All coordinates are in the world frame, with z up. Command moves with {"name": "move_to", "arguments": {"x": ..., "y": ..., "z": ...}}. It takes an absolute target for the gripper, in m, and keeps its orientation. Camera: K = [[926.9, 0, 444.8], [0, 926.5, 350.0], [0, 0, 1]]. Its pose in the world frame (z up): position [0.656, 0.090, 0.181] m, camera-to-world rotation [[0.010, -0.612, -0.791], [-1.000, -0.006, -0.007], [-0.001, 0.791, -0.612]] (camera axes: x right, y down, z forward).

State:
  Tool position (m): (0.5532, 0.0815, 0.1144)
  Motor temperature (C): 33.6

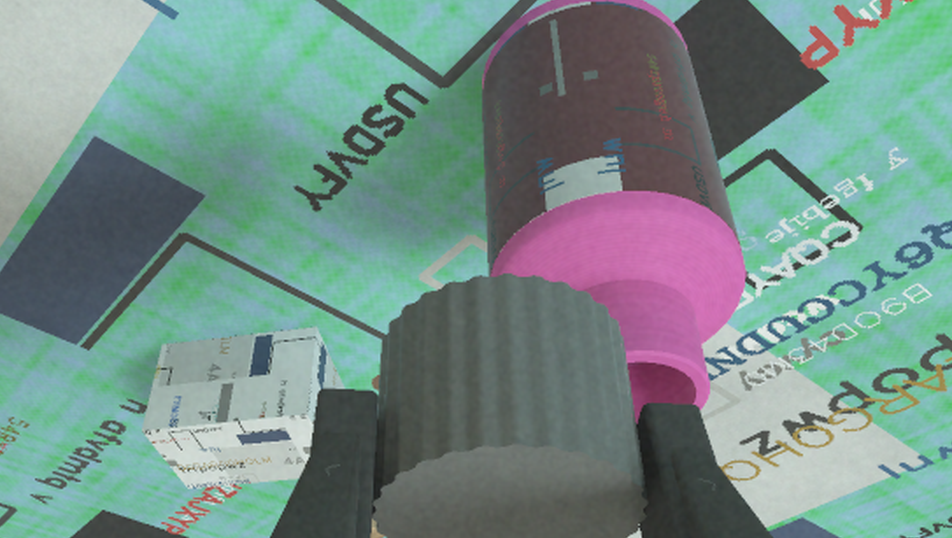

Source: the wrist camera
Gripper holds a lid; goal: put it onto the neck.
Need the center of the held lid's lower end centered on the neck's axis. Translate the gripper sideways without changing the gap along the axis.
{"name": "move_to", "arguments": {"x": 0.5243, "y": 0.0568, "z": 0.1144}}

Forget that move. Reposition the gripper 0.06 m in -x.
{"name": "move_to", "arguments": {"x": 0.4932, "y": 0.0815, "z": 0.1144}}
